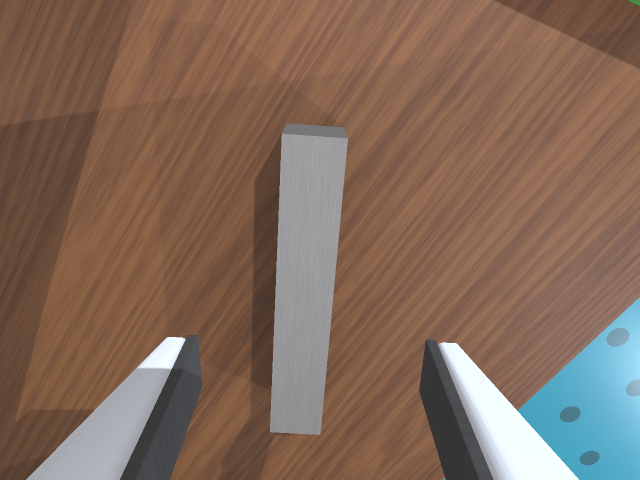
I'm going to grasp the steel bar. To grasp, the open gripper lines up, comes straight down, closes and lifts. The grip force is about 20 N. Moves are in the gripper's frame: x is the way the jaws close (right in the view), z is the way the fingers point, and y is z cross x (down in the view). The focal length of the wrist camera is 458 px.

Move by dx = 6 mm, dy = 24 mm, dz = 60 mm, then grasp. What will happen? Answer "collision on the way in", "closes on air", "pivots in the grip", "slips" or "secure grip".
closes on air

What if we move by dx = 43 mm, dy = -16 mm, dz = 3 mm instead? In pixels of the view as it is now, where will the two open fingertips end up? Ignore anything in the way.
[409, 292] and [636, 297]

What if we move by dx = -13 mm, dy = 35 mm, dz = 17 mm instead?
[176, 427] and [346, 430]

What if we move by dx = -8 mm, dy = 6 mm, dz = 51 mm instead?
[215, 277] and [362, 280]

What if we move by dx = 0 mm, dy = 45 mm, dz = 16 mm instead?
[225, 458] and [392, 461]
